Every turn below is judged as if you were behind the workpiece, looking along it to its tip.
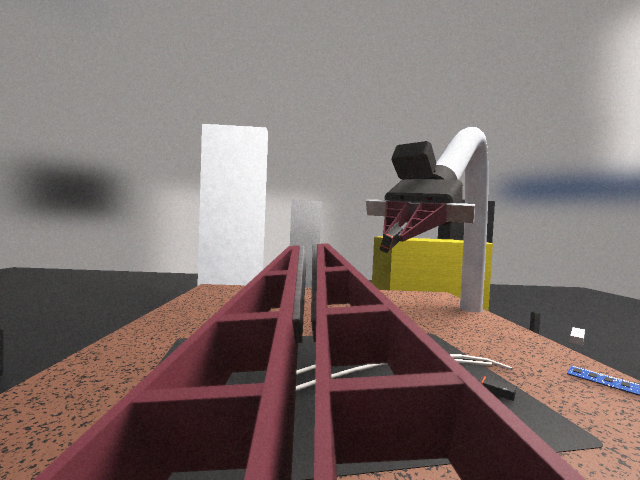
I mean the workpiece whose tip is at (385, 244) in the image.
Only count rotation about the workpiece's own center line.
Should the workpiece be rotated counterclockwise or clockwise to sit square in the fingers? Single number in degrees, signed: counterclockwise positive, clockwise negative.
-18

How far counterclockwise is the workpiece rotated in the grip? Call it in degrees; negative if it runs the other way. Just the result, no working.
18

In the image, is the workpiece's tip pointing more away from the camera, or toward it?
toward
